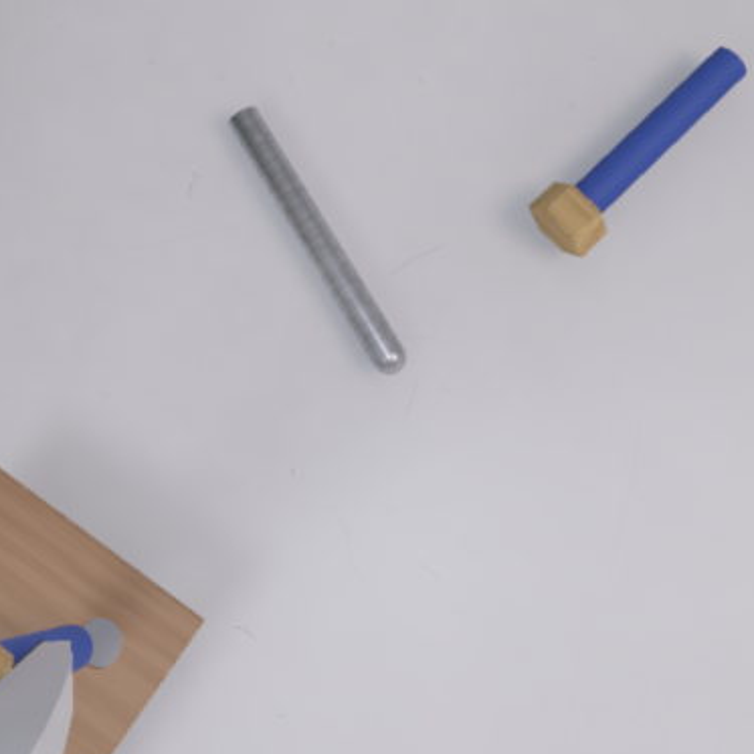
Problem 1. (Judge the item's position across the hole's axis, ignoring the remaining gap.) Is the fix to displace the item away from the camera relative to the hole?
No
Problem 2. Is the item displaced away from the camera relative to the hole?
Yes
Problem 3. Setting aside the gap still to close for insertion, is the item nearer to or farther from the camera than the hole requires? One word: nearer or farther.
farther
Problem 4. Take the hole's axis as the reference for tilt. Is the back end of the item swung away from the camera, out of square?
Yes
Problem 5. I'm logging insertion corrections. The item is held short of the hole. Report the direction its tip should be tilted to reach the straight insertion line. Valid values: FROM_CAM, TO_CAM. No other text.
FROM_CAM
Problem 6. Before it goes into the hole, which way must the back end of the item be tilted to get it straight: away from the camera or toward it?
The back end must be tilted 2° toward the camera.
